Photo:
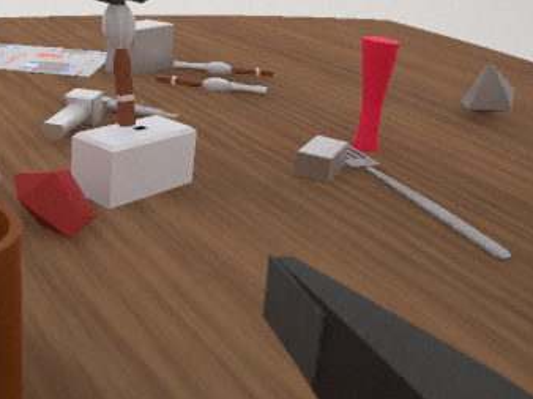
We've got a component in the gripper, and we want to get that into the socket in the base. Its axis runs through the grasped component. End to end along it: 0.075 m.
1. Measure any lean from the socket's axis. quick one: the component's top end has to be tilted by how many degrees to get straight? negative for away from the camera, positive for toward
+8.5°
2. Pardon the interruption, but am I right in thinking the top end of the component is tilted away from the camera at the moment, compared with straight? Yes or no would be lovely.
Yes
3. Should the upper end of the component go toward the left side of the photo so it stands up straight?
No
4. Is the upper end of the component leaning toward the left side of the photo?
Yes
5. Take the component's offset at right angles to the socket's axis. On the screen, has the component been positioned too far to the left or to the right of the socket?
It has been positioned too far to the left.
